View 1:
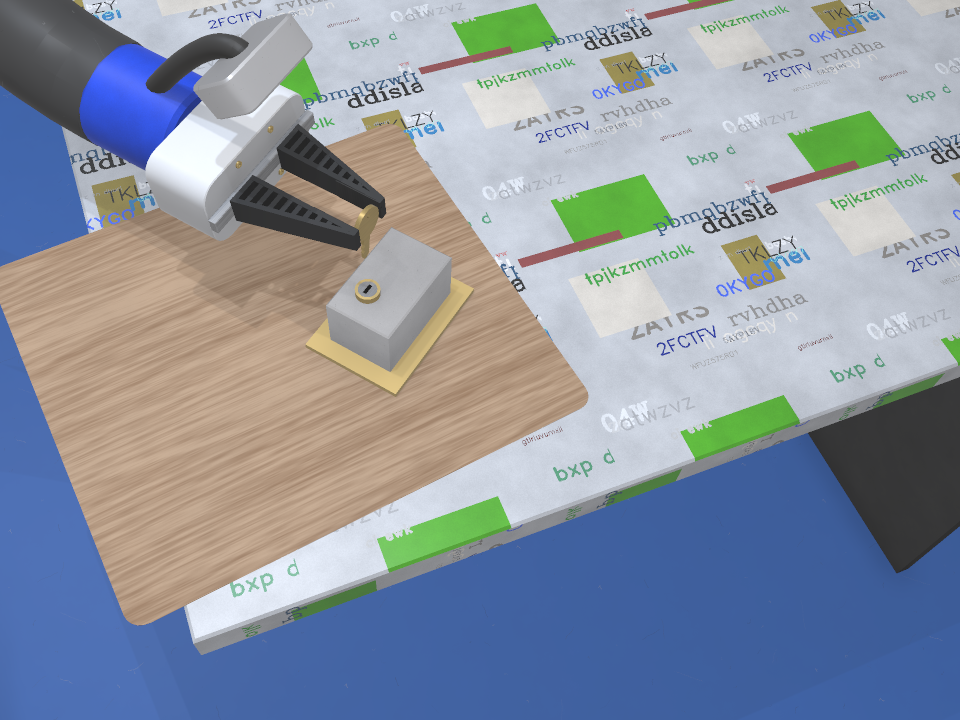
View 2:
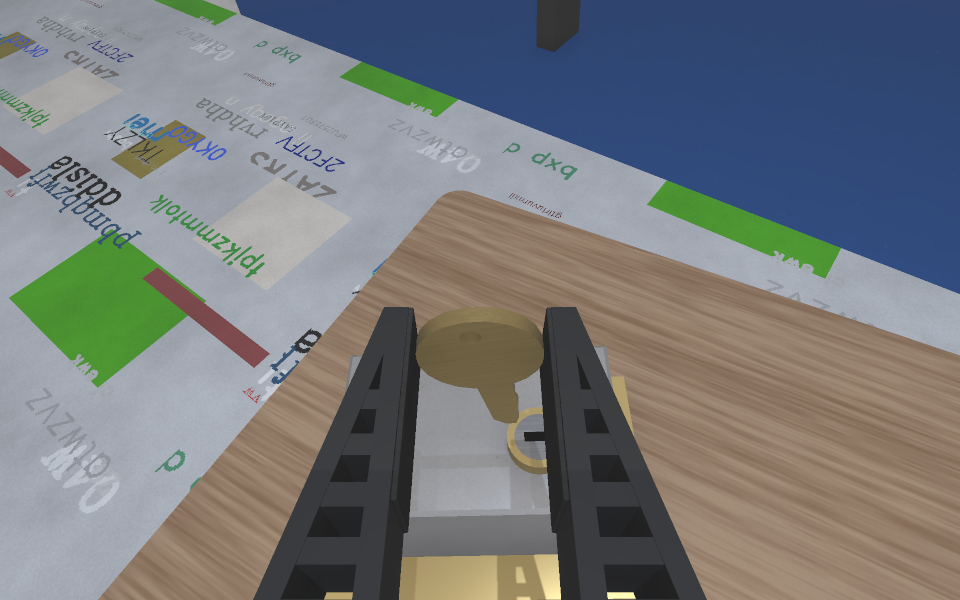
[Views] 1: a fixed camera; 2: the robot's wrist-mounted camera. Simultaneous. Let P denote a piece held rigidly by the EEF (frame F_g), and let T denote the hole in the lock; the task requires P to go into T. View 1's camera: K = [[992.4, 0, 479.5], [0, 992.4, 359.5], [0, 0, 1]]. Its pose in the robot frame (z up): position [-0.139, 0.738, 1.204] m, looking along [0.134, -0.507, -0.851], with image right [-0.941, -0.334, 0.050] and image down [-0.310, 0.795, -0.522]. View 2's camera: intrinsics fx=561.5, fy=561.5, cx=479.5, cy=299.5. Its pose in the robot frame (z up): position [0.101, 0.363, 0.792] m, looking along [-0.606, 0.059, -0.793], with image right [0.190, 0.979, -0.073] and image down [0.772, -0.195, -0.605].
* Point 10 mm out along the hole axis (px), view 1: [366, 280]
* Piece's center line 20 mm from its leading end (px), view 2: [492, 378]
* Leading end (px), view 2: [511, 418]
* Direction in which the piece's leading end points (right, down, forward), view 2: [0.24, 0.58, 0.78]

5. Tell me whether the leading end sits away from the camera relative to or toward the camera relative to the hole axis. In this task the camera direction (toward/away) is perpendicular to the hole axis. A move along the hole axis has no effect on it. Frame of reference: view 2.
Toward

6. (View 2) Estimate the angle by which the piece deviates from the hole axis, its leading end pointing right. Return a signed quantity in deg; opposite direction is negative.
10

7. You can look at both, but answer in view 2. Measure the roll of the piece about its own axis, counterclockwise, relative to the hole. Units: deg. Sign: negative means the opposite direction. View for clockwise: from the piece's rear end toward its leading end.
0
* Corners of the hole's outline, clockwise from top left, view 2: [524, 432], [552, 431], [553, 440], [524, 441]
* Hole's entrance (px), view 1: [367, 289]
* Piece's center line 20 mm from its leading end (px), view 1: [365, 235]
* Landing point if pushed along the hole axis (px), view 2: [514, 457]
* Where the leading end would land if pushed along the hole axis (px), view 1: [366, 278]
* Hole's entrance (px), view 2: [538, 436]
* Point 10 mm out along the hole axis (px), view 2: [539, 420]
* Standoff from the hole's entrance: 24 mm
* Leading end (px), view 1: [364, 257]

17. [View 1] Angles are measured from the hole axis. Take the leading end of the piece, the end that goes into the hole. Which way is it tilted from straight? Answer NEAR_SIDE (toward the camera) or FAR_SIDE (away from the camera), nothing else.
NEAR_SIDE

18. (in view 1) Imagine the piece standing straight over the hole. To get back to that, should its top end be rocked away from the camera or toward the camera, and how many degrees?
Toward the camera, 8 degrees.
